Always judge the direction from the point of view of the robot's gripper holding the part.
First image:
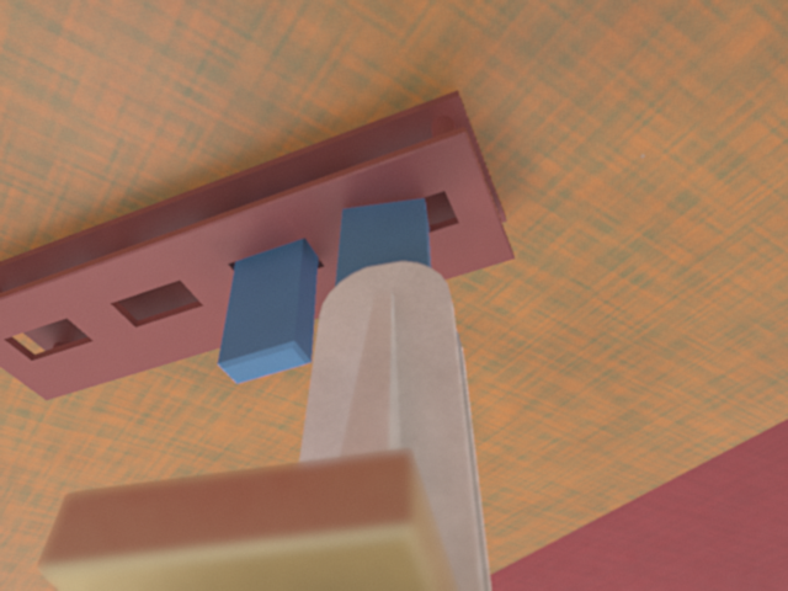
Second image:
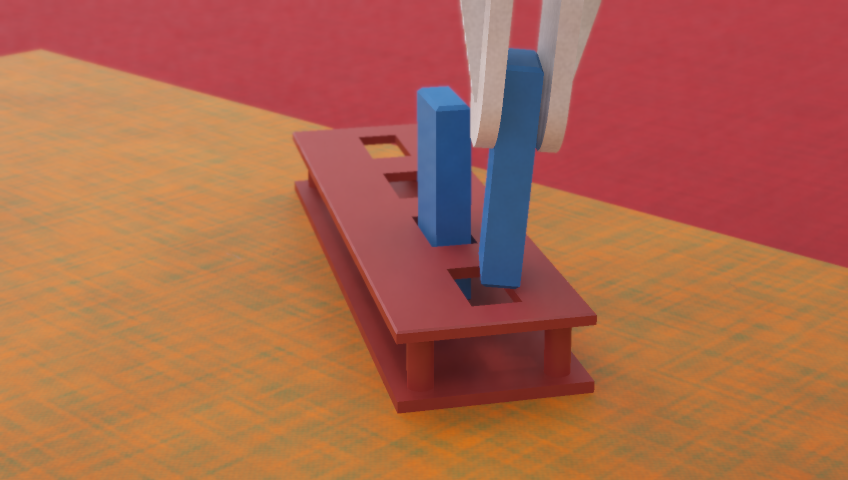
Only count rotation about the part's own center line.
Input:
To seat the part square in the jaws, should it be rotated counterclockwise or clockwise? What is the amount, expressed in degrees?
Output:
3 degrees counterclockwise
